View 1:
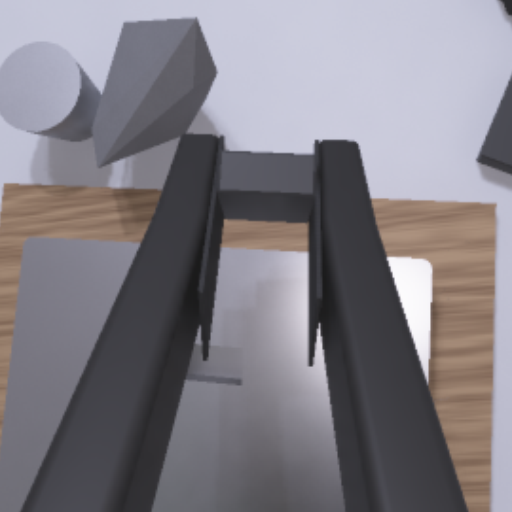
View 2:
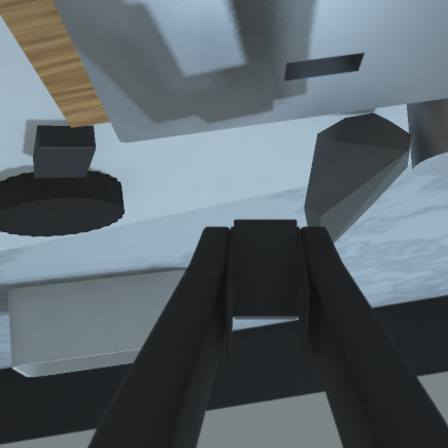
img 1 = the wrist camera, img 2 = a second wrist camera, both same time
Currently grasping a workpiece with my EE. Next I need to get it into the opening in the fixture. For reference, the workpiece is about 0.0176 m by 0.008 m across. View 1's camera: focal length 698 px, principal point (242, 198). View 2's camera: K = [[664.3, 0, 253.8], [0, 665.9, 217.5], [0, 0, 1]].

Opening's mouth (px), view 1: (206, 363)
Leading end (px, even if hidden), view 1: (267, 203)
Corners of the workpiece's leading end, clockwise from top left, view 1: (230, 186), (305, 190), (304, 221), (228, 217)
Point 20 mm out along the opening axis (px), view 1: (184, 370)
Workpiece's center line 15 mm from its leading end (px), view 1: (267, 188)
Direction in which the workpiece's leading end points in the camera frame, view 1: [0.03, 0.21, 0.98]
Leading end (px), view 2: (265, 221)
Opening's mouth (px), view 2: (323, 67)
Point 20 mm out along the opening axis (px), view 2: (339, 144)
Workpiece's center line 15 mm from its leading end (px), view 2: (265, 274)
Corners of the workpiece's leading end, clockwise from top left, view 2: (235, 219), (294, 219), (293, 223), (236, 223)
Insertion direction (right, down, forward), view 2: [-0.16, -0.95, 0.26]
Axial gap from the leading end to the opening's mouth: 25.9 mm
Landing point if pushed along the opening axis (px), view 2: (251, 136)
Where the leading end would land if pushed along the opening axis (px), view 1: (283, 218)
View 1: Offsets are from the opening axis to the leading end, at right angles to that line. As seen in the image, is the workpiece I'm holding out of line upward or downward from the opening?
upward
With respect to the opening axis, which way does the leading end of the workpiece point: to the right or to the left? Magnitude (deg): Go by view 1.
9° left
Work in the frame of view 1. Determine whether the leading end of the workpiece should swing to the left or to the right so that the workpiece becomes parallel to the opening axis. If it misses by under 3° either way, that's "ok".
Right
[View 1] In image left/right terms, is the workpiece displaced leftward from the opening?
No
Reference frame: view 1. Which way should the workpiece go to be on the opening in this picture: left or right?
left
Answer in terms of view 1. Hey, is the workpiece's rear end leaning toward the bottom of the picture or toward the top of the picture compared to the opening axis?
Up
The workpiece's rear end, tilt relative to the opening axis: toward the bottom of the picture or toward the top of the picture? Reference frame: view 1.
Up
